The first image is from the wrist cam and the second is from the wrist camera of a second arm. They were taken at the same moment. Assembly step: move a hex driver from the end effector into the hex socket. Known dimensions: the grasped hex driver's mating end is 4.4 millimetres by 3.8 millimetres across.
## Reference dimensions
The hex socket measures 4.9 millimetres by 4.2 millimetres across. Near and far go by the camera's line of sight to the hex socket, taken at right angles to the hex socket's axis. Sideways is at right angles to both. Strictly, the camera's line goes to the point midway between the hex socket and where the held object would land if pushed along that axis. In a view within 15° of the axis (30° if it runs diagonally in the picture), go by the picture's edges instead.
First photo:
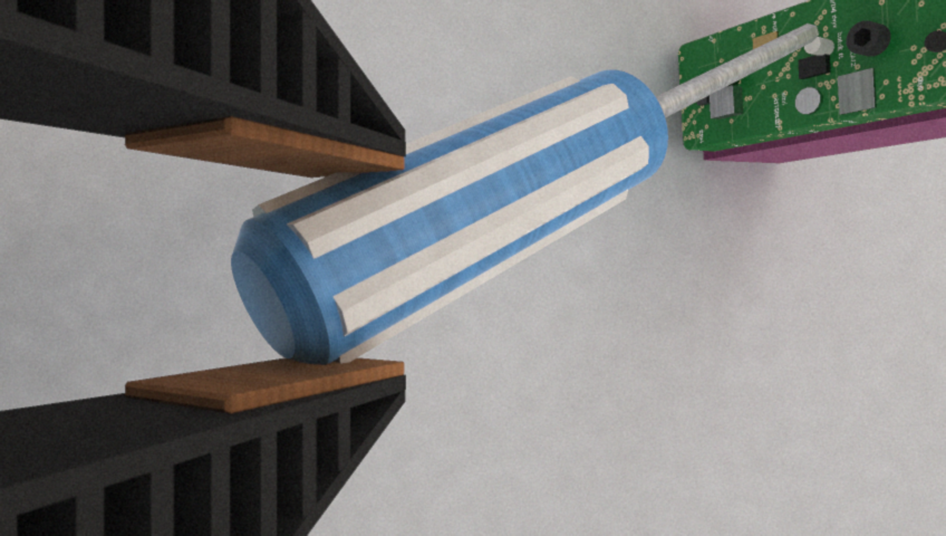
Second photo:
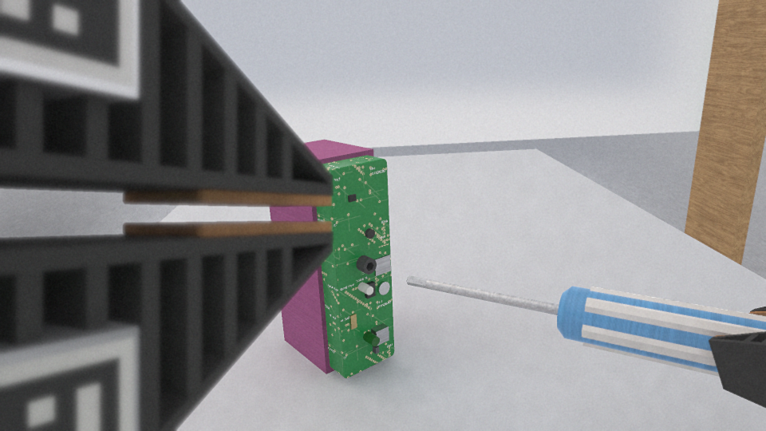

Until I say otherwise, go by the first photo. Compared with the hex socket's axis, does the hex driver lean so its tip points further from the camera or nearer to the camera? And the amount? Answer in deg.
11° further

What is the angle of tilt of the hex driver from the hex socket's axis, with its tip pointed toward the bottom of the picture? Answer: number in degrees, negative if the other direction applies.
-18

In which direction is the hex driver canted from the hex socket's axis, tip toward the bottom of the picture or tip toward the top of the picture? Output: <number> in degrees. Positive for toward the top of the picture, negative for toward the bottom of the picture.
18

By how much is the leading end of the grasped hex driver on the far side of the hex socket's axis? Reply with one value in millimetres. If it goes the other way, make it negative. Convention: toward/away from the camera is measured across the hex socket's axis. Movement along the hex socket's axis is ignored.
-1.7

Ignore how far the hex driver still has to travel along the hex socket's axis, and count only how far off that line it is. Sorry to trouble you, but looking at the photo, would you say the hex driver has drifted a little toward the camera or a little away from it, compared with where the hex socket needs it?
toward
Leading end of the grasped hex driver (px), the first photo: (810, 32)
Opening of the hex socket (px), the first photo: (862, 37)
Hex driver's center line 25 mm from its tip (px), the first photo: (754, 60)
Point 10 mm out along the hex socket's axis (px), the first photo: (842, 32)
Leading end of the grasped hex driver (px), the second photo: (408, 280)
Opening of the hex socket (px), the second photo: (370, 266)
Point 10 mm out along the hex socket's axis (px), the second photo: (382, 272)
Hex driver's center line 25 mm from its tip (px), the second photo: (458, 290)
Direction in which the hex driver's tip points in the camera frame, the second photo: [-0.87, -0.12, 0.49]
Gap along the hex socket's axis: 26.1 mm
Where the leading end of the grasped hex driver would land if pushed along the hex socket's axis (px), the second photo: (373, 263)
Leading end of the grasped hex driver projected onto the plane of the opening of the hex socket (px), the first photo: (865, 45)

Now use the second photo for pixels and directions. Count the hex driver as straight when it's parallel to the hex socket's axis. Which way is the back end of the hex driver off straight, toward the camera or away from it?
Away from the camera, by 17°.

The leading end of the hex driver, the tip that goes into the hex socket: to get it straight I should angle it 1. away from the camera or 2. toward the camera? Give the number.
1
